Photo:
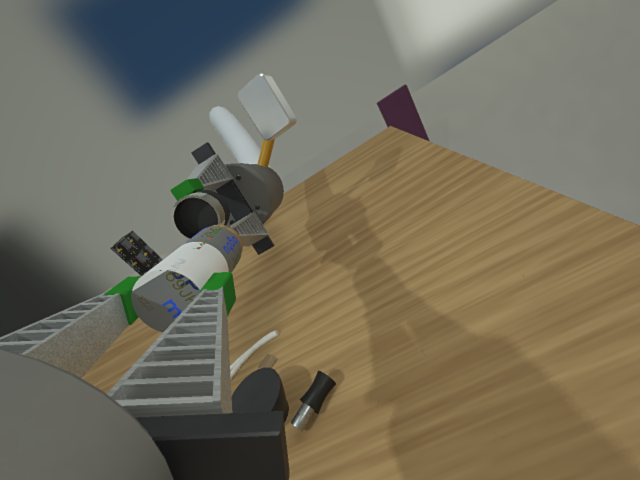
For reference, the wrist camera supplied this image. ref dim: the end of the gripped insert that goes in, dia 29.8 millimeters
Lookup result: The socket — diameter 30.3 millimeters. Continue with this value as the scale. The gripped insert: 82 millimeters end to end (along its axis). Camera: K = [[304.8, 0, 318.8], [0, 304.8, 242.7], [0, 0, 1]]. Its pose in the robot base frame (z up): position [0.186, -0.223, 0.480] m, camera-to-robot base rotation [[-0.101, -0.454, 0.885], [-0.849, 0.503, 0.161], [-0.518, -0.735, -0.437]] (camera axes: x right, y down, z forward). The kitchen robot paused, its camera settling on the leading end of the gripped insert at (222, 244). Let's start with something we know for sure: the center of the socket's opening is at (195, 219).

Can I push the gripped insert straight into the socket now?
Not yet. Move the gripped insert 16.5 mm left and 17.8 mm up in the image. Then slide it straight in.
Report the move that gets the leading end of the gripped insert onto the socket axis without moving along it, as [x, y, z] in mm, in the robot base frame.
[4.2, 4.6, 23.5]
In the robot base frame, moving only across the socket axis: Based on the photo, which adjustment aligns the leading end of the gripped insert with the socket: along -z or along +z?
+z
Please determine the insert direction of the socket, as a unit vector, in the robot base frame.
[0.98, 0.00, -0.18]
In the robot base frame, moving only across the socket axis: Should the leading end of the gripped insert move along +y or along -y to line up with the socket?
+y
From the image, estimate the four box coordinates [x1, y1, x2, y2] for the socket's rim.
[173, 197, 218, 240]
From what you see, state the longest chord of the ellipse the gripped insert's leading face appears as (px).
41 px
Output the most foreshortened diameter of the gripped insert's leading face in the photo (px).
37 px
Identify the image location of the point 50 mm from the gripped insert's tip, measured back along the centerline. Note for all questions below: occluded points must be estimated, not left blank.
(195, 273)
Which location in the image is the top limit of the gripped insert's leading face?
(220, 225)
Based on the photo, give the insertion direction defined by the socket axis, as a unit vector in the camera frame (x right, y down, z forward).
[-0.01, -0.32, 0.95]
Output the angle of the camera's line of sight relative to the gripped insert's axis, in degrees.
25.2°
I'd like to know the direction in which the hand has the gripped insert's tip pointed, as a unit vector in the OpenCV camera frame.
[-0.01, -0.32, 0.95]
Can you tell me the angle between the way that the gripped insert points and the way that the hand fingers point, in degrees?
0.0°
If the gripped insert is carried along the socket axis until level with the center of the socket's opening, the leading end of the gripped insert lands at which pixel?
(222, 243)
